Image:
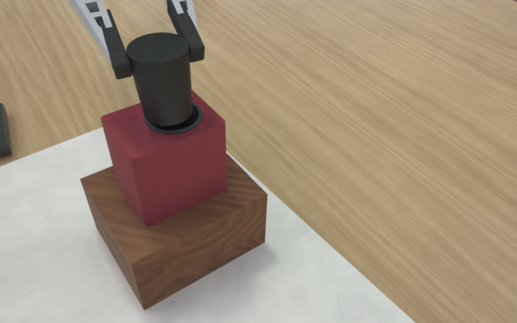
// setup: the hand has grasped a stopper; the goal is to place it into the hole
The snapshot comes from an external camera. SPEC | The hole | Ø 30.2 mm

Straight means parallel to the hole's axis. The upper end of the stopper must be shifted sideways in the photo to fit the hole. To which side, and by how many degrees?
Right, 2°
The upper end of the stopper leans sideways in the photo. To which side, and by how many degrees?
Left, 2°
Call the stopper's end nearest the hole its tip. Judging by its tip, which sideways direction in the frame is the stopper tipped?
Right
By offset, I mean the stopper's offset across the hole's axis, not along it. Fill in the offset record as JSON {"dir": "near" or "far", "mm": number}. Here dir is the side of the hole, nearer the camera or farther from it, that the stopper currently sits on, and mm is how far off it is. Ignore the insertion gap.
{"dir": "near", "mm": 6.9}
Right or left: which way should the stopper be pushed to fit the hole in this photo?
It should be pushed to the right.
